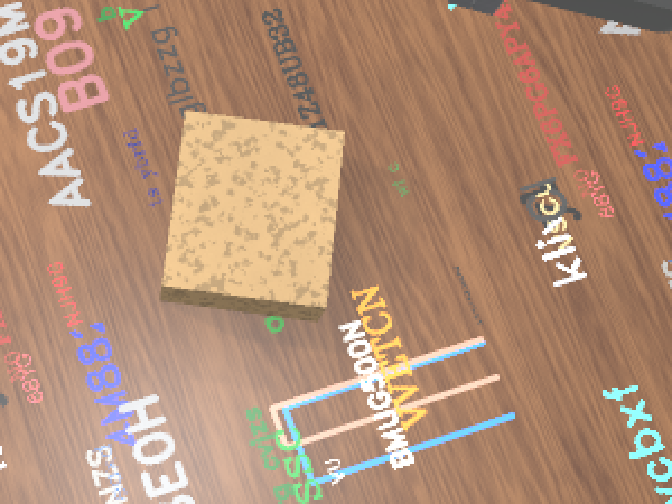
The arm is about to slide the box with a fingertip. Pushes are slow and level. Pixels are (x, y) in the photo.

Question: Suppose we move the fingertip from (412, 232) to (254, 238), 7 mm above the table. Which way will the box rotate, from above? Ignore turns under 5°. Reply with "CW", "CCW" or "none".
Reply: CW
